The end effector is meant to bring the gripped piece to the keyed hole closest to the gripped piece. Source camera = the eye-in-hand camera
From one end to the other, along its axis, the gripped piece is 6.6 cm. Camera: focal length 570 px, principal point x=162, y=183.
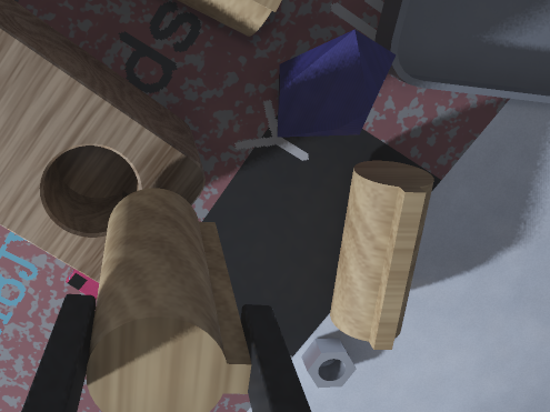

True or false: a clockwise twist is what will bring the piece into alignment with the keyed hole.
True
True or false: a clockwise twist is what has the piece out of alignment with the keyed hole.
False
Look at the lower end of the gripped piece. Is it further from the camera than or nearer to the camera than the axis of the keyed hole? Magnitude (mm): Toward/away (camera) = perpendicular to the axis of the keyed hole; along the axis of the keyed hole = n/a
8.7 mm further
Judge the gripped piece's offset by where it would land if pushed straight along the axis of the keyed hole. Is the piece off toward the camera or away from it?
away
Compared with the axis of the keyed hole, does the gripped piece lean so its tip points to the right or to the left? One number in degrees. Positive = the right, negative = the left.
1.1
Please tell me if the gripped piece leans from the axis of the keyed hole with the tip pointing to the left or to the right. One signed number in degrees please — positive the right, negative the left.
1.1
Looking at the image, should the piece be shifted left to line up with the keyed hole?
Yes
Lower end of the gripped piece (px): x=153, y=230
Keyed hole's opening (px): x=91, y=192
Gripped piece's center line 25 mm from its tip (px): x=154, y=271
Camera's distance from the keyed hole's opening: 18.0 cm
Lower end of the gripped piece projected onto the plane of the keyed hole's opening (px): x=153, y=220
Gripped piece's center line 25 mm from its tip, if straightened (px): x=156, y=272
